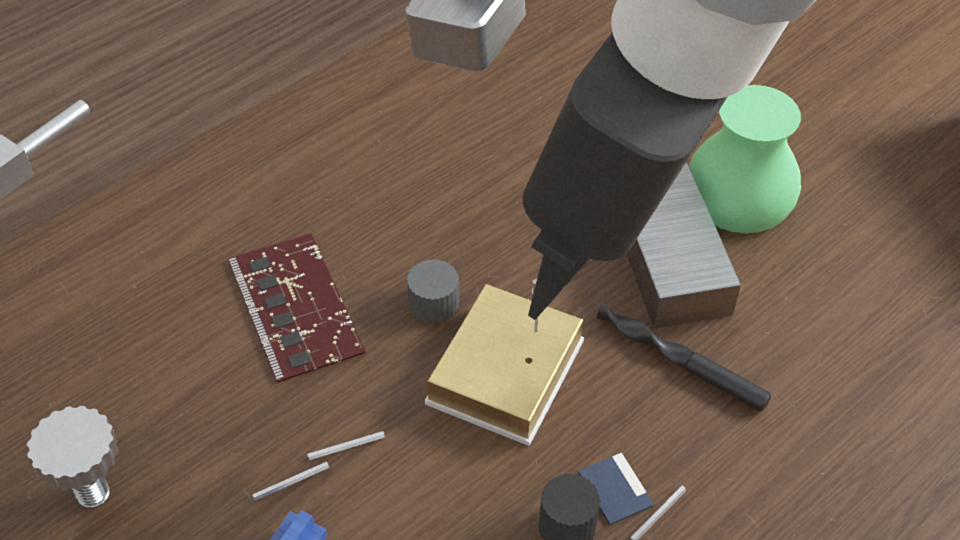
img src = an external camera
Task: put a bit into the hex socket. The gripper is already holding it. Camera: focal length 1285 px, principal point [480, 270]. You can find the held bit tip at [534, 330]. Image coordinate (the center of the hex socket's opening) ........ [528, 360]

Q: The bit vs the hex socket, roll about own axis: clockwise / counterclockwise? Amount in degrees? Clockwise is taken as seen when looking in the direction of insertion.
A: Can't tell exactly from this view: somewhere between 37 degrees clockwise and 3 degrees counterclockwise. A closer look or another angle would help.
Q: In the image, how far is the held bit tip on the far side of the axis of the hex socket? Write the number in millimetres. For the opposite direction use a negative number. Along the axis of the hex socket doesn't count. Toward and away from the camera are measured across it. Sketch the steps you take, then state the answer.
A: Bottom at [534, 330], hex socket at [528, 360]
Gap along the axis ≈ 28.4 mm
Pushed straight in, it lands at [531, 364]
Its miss has a component of 3.8 px to the near side
Scale that way ≈ 1.61 px/mm
Offset = 3.8 / 1.61 = 2.4 mm
=> -2.4
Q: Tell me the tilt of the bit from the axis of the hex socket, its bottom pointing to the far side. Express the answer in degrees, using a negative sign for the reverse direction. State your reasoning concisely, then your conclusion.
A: If it were straight, the bit would be seen about 37° from end-on
It's seen about 36° from end-on
Its rear end leans 37 - 36 = 1° to the near side, so its bottom points to the far side
=> 1
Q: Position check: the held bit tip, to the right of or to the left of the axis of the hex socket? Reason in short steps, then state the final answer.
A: Bottom at [534, 330], hex socket at [528, 360]
Gap along the axis ≈ 28.4 mm
Pushed straight in, it lands at [531, 364]
Its miss has a component of 3.0 px right
Scale that way ≈ 1.99 px/mm
Offset = 3.0 / 1.99 = 1.5 mm
=> Right
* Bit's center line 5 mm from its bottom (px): [534, 324]
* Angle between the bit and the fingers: 15 degrees
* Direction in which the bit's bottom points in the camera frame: [0.00, 0.62, 0.79]
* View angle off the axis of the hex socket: 36 degrees
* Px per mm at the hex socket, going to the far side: 1.6
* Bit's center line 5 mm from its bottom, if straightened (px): [534, 324]
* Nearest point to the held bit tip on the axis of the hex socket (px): [531, 326]
